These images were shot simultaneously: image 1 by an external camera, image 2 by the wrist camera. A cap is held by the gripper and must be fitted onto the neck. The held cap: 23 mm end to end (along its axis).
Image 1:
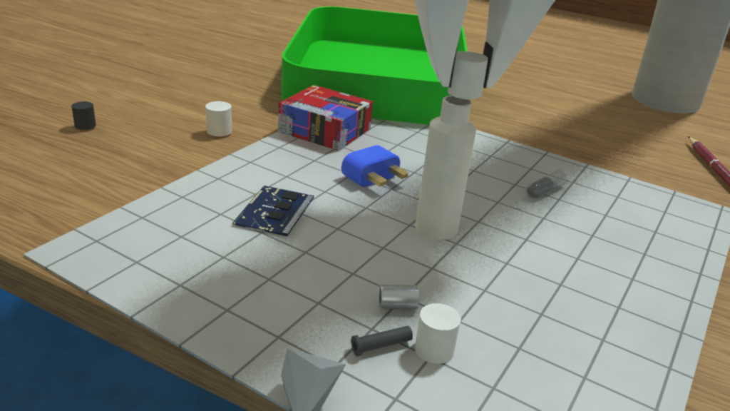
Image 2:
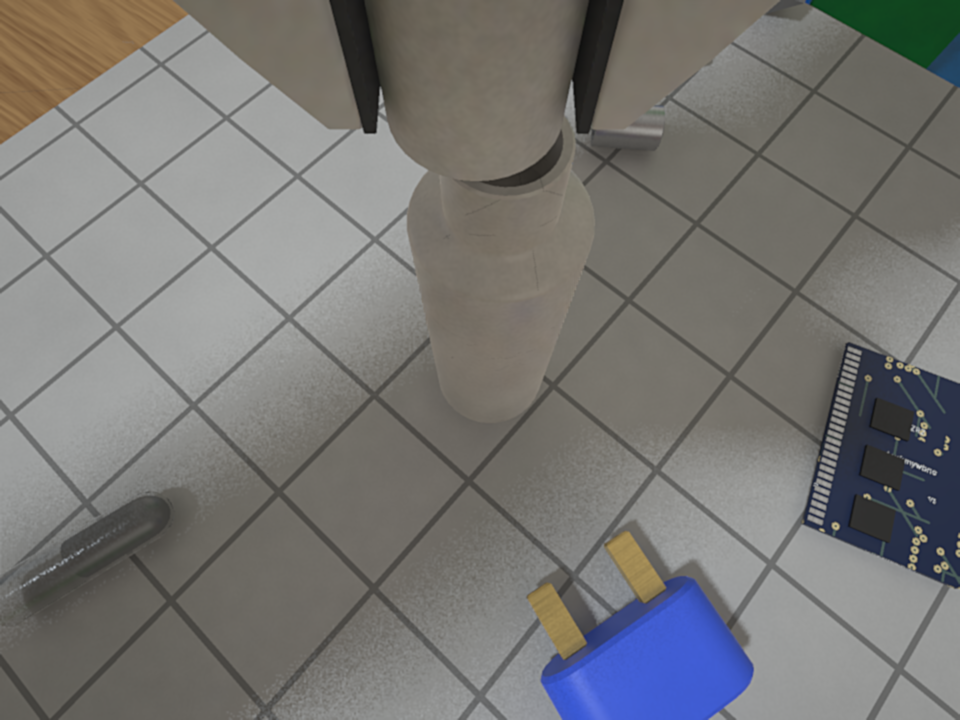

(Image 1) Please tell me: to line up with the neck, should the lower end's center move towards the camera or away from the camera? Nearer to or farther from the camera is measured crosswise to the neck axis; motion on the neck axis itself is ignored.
Towards
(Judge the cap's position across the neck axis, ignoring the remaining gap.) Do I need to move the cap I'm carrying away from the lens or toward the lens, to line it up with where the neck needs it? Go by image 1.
I need to move it toward the lens.
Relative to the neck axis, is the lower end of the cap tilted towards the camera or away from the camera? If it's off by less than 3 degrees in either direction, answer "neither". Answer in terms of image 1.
neither
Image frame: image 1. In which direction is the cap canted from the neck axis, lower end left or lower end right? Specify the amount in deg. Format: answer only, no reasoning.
Right, 0.7 degrees
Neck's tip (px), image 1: (457, 100)
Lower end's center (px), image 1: (464, 93)
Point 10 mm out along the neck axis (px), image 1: (459, 84)
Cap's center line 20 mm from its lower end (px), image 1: (469, 60)
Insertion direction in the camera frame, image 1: [-0.08, 0.85, 0.51]
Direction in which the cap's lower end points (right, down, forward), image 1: [-0.07, 0.85, 0.52]
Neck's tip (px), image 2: (506, 139)
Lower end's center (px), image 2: (475, 109)
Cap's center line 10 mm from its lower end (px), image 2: (476, 31)
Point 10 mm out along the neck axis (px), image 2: (510, 72)
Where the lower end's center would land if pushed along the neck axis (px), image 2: (475, 138)
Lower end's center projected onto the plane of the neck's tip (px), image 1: (463, 100)
